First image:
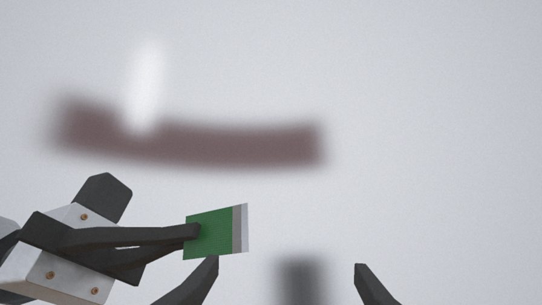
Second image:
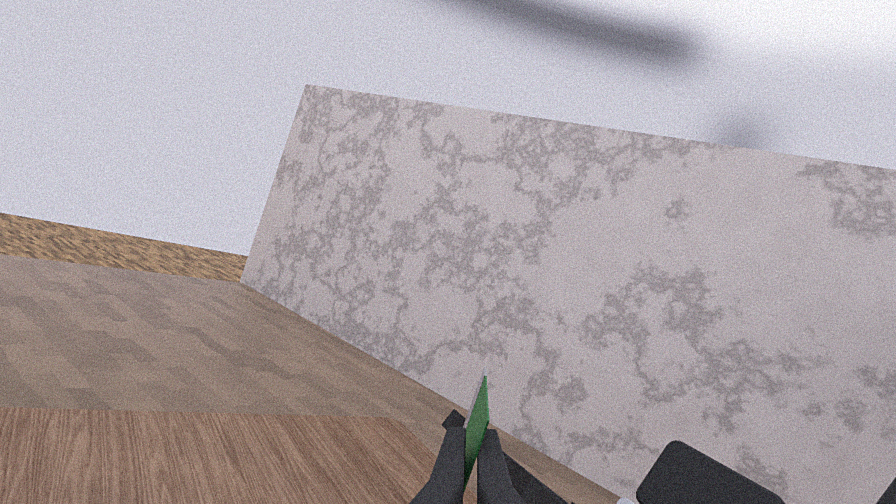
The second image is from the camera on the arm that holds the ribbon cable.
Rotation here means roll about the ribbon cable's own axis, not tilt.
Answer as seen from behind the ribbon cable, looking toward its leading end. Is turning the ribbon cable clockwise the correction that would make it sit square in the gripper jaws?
No
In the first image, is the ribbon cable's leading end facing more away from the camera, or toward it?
Toward
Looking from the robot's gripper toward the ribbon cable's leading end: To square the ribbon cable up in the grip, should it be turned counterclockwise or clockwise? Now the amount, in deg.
Counterclockwise, 17°
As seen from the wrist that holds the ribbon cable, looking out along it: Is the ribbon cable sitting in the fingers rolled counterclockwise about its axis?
No
